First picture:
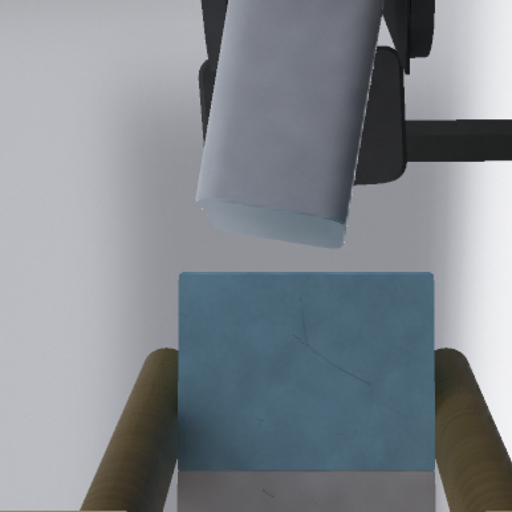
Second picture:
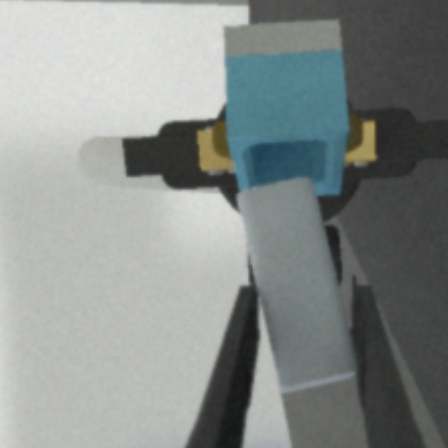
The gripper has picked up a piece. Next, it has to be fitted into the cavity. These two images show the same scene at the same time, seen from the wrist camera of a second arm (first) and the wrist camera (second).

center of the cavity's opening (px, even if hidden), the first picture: (306, 295)
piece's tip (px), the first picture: (274, 226)
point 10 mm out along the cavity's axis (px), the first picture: (306, 225)
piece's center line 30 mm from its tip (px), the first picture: (308, 19)
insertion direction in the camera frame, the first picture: [0.00, 1.00, -0.05]
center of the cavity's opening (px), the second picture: (290, 169)
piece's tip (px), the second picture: (275, 201)
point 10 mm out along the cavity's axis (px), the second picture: (292, 202)
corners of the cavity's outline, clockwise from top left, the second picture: (248, 147), (328, 143), (325, 188), (257, 192)
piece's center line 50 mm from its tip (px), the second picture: (317, 377)
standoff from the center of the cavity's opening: 10.2 mm
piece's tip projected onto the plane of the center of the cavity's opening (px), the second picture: (273, 168)
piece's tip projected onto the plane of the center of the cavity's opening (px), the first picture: (274, 297)
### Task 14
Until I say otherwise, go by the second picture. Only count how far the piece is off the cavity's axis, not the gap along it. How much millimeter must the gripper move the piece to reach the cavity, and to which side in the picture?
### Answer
4.6 mm to the right
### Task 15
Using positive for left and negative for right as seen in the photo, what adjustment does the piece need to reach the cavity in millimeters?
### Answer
-4.6 mm
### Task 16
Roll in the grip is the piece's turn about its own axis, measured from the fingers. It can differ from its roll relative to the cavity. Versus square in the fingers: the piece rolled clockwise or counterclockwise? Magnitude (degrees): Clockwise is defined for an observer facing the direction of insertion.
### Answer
clockwise, 2°
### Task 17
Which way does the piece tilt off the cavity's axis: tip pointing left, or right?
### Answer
left
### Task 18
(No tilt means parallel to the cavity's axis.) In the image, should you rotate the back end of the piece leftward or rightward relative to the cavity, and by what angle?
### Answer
Leftward, 10°
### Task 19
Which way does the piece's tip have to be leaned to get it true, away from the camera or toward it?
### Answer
Away
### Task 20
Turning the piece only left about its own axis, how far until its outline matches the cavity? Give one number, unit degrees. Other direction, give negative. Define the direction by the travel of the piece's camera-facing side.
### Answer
+1
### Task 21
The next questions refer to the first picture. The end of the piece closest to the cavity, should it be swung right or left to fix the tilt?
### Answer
It should be swung right.
